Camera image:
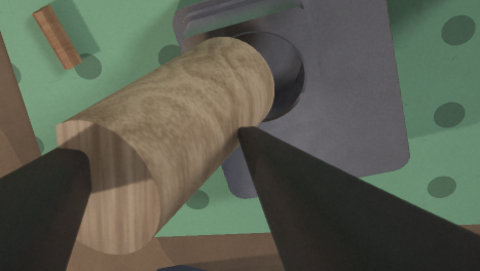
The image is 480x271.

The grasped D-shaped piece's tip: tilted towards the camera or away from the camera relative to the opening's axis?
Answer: away

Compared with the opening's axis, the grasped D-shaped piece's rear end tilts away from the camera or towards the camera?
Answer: towards

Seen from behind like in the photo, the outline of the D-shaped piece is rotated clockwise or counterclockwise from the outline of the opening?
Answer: clockwise

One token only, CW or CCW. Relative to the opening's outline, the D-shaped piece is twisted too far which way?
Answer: CW

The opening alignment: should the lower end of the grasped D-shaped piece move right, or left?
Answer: right

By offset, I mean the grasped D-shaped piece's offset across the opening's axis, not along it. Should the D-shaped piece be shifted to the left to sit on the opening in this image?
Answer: No

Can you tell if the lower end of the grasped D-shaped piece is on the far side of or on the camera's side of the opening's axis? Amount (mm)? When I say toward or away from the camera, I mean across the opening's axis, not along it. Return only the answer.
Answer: 2 mm to the camera's side

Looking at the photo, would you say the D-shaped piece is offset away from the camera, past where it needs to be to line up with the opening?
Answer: No

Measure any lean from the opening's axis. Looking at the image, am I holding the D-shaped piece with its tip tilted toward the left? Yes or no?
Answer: No

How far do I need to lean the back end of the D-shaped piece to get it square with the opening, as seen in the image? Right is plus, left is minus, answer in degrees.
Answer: 20°
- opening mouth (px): [255, 79]
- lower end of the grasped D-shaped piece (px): [226, 85]
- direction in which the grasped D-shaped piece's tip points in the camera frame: [0.45, -0.37, 0.81]
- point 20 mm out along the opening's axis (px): [256, 102]
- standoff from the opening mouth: 10 mm
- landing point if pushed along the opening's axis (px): [227, 73]
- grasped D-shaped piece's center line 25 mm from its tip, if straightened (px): [223, 118]
